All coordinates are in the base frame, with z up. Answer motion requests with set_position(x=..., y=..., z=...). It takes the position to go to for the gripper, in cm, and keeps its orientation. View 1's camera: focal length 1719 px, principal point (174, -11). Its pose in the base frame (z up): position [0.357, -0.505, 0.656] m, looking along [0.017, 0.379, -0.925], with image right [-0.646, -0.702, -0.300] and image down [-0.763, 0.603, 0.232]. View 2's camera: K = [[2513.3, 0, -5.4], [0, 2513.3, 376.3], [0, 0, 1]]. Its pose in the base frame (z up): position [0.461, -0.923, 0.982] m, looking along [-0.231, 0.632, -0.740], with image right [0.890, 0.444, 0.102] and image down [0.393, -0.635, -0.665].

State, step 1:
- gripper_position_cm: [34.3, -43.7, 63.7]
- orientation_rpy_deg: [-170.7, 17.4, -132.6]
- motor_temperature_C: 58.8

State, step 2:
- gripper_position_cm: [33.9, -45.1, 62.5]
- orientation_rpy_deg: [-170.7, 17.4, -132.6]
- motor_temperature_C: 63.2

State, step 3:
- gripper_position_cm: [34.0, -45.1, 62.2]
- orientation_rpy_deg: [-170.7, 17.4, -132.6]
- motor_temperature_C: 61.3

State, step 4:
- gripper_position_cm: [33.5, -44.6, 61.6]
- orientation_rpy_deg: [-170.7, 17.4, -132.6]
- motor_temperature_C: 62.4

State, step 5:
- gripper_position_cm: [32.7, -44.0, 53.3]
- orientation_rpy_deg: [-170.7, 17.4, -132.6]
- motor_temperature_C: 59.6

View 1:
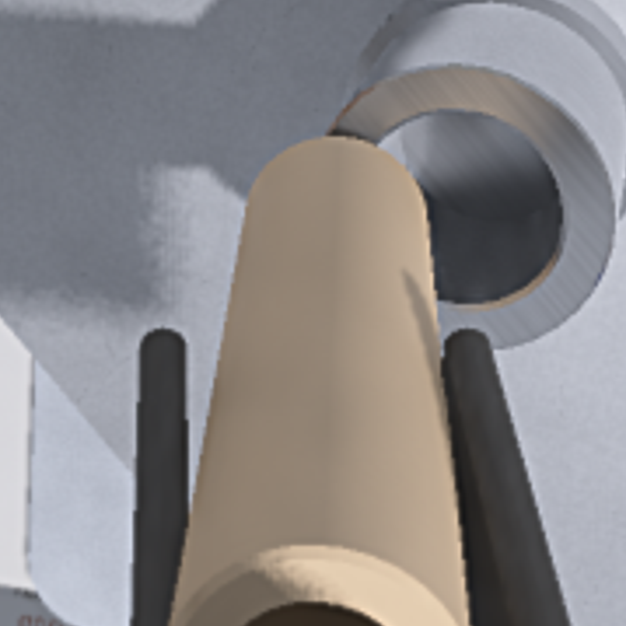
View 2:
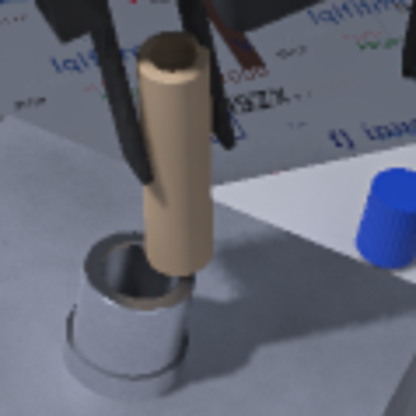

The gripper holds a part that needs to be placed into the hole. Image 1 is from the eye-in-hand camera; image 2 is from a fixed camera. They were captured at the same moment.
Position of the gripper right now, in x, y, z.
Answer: [32.7, -44.0, 53.3]
